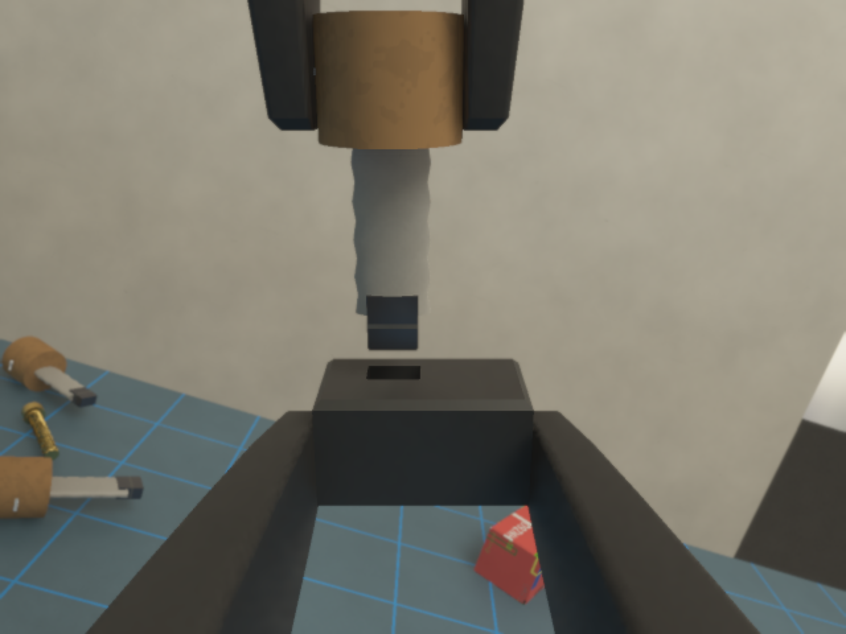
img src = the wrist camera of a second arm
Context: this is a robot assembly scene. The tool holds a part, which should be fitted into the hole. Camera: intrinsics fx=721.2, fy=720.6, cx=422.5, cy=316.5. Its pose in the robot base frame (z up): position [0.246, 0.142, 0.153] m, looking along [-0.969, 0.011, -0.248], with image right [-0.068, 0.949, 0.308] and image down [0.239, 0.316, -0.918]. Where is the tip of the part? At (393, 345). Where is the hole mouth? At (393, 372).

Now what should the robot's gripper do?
It's lined up and straight, so push it straight in.
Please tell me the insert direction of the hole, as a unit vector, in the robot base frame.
[-0.09, 0.30, -0.95]
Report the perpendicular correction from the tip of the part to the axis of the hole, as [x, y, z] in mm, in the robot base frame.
[0.0, 0.0, 0.0]
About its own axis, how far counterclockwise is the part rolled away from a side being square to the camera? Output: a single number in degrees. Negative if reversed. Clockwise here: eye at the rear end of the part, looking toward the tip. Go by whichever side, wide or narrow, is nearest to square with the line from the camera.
-3
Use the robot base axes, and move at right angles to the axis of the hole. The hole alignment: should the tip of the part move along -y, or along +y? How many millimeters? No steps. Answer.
0.0 mm
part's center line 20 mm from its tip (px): (391, 208)
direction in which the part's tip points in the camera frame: [0.00, 0.94, 0.33]
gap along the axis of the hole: 4.3 mm
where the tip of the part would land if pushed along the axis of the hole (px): (393, 372)
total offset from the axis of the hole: 0.0 mm
